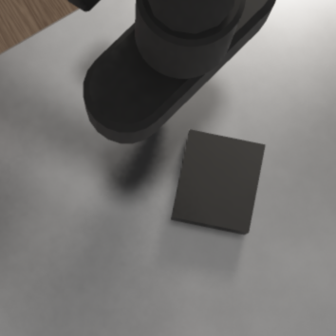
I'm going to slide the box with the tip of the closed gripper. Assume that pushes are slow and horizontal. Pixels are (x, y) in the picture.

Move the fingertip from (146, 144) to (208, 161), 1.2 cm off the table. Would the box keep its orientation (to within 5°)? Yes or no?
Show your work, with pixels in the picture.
In the picture, it goes mostly right.
The center of mass is at (217, 182).
The push's line passes above the center of mass.
Pushing right, above the center of mass, turns it clockwise.
Answer: No
